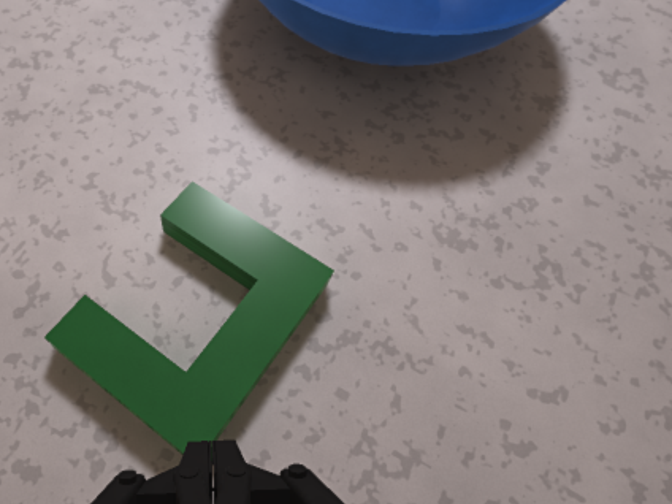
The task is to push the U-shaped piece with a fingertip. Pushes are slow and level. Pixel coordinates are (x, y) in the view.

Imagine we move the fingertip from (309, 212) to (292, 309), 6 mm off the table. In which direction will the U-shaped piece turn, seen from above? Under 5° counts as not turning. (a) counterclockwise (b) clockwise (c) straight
b
